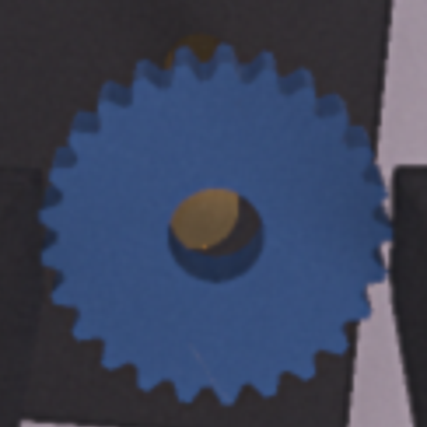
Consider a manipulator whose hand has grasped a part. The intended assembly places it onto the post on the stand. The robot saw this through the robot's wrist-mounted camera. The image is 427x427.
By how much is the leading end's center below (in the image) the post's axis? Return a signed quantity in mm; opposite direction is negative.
-1

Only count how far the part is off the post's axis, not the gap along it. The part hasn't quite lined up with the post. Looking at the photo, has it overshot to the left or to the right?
It has overshot to the right.

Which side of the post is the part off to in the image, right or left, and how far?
Right, 2 mm
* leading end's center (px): [215, 211]
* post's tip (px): [194, 206]
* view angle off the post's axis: 14°
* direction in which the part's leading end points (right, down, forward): [-0.01, -0.22, 0.98]
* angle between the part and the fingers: 0°

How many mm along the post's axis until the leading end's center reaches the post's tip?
Hard to tell from nearly end-on: roughly 0 to 13 mm. A side view would help.
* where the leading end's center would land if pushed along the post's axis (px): [215, 196]
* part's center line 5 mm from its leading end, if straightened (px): [215, 227]
